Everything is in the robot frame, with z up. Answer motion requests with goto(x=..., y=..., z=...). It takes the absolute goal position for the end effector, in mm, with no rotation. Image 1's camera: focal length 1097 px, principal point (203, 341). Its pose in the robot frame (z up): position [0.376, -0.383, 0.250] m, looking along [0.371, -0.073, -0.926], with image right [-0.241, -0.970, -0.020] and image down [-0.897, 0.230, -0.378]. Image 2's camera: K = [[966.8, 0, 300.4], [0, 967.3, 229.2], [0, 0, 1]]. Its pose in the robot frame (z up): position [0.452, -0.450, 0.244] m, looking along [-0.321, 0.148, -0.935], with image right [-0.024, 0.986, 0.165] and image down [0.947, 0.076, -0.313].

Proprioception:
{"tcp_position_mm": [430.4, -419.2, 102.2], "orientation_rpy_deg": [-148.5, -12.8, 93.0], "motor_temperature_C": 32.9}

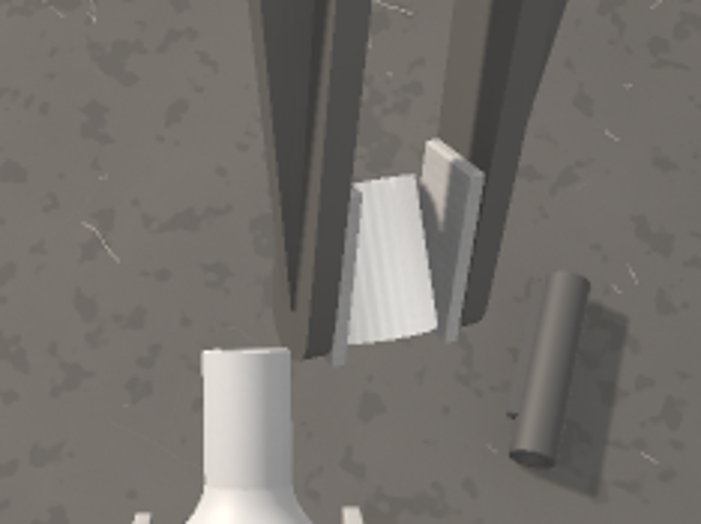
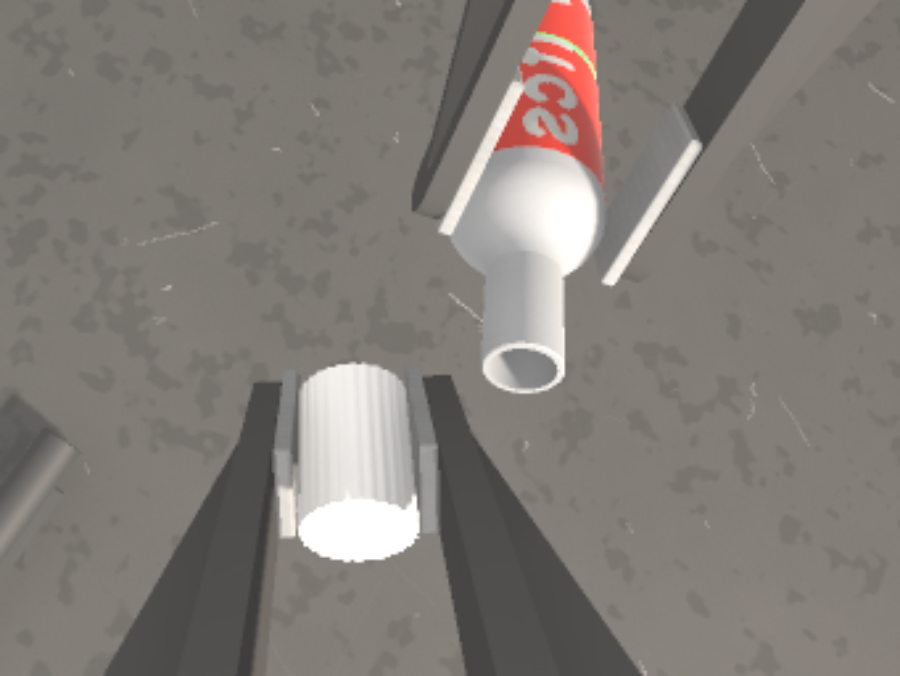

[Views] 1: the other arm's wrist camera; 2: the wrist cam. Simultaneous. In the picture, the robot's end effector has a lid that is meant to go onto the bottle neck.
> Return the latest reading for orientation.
[-148.5, -12.8, 93.0]

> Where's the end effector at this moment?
[430.4, -419.2, 102.2]
